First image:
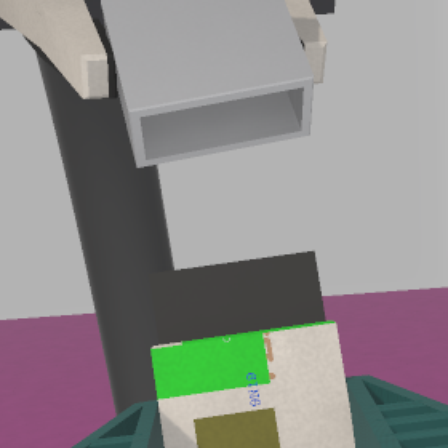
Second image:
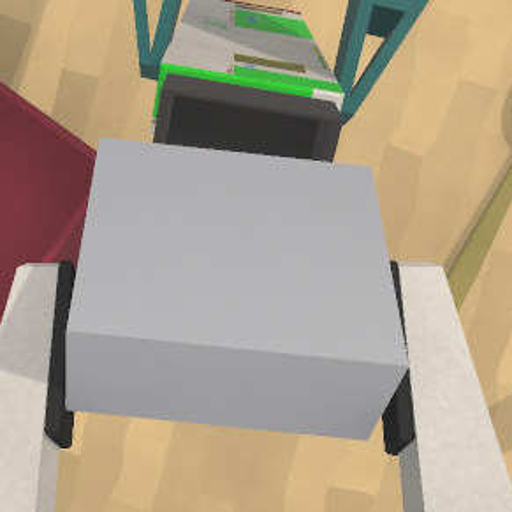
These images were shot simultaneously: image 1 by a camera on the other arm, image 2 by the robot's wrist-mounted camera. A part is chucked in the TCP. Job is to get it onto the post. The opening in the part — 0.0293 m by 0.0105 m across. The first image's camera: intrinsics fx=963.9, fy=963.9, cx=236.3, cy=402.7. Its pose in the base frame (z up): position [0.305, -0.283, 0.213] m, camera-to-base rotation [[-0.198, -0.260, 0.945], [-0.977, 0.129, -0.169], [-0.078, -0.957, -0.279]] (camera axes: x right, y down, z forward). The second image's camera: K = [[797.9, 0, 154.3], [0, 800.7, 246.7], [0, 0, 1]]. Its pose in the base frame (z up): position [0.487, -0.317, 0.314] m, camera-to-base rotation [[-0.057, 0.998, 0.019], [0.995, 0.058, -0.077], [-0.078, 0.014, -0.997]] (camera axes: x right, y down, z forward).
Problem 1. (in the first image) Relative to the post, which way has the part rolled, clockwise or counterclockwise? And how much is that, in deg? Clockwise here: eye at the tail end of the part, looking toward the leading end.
counterclockwise, 2 degrees

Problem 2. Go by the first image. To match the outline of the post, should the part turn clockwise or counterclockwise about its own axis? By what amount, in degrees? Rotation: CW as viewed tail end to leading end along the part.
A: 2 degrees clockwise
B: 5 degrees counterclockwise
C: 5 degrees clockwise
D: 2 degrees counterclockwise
A

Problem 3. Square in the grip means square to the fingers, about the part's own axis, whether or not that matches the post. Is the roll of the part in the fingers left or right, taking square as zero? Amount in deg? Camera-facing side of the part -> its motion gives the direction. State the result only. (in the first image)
left, 9 degrees

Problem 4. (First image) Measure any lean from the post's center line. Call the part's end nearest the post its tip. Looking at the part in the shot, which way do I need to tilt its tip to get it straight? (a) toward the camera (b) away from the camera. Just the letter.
b

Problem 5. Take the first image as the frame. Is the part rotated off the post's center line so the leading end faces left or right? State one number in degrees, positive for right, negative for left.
6

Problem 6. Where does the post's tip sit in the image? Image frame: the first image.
(231, 269)

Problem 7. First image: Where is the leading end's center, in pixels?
(223, 124)

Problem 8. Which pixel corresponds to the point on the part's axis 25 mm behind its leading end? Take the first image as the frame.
(194, 31)

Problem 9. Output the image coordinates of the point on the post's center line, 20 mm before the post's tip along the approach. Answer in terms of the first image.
(214, 160)

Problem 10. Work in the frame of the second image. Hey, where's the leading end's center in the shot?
(227, 193)

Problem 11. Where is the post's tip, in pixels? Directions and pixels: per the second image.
(245, 134)

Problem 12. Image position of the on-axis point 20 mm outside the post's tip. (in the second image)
(247, 174)

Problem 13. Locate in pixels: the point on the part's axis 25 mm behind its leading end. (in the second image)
(227, 355)

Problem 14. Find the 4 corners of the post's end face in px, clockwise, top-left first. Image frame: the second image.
(161, 88), (343, 120), (328, 179), (151, 148)

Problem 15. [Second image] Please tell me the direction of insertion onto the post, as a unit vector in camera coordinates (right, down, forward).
[0.09, -0.40, 0.91]

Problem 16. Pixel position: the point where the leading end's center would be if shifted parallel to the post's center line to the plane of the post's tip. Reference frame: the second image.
(228, 136)

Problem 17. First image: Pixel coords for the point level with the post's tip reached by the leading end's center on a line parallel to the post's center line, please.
(245, 268)

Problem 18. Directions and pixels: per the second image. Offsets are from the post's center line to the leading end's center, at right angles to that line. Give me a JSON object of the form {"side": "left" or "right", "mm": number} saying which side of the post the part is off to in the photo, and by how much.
{"side": "left", "mm": 3}

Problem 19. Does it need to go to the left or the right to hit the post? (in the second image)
right

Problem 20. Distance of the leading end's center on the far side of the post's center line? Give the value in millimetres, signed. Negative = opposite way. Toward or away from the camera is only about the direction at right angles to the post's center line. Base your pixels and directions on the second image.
0

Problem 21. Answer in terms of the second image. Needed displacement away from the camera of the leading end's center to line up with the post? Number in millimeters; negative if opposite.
0

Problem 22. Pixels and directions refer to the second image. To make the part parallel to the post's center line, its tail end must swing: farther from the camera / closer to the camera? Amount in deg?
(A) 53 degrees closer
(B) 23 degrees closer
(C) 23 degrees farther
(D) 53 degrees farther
B

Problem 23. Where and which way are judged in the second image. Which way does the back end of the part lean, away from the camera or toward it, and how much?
Away from the camera, 23 degrees.
